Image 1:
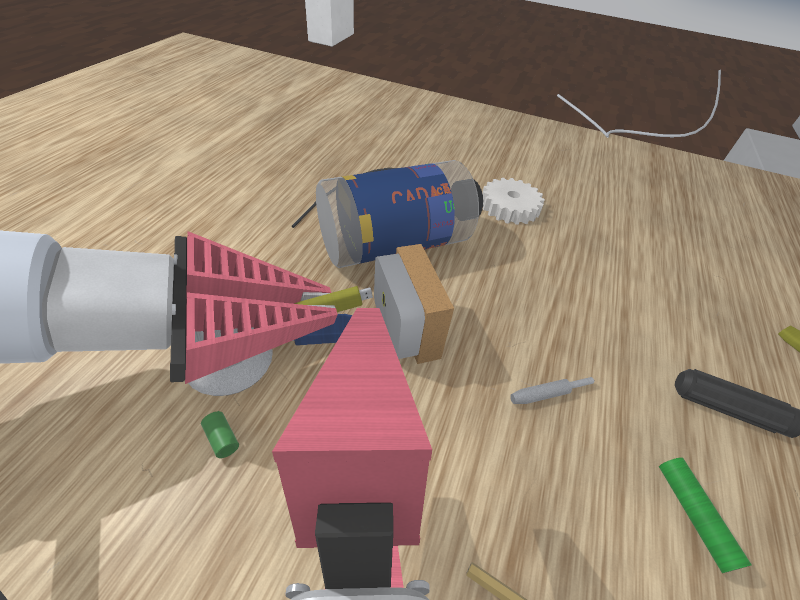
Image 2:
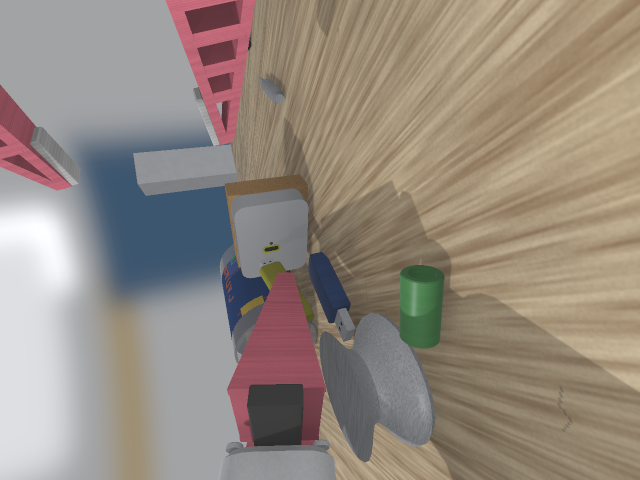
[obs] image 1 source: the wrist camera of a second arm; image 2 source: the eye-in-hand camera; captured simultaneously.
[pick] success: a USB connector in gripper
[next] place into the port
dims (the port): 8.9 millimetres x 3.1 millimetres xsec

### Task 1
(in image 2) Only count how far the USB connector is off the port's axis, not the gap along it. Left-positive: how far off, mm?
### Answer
5.9 mm

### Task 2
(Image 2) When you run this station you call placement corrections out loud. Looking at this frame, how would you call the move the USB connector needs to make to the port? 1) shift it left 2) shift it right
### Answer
2

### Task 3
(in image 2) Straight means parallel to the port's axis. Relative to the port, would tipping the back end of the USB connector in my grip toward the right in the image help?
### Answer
No
